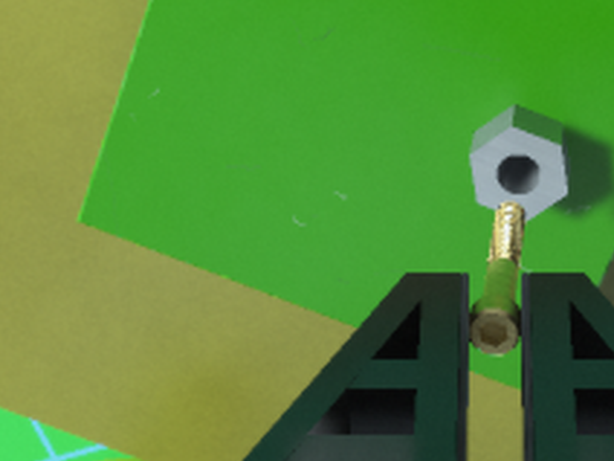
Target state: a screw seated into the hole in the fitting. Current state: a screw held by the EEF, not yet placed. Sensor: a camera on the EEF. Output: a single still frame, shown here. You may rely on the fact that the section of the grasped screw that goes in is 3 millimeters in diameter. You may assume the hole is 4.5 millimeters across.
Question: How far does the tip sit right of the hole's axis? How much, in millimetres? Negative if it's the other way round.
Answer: 0
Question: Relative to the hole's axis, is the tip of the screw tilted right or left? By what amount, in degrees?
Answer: 0.0°
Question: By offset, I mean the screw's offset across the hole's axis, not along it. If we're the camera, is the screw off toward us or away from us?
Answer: away from us
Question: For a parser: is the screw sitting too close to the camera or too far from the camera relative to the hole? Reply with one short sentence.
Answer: It is too far from the camera.
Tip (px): [511, 214]
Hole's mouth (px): [518, 174]
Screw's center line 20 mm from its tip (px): [495, 318]
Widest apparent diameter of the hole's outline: 45 px
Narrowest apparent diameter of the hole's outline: 40 px
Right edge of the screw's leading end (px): [526, 216]
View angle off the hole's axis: 25.7°
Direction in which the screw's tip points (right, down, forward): [0.08, -0.39, 0.92]
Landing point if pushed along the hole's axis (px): [515, 184]
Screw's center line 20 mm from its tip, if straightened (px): [495, 318]
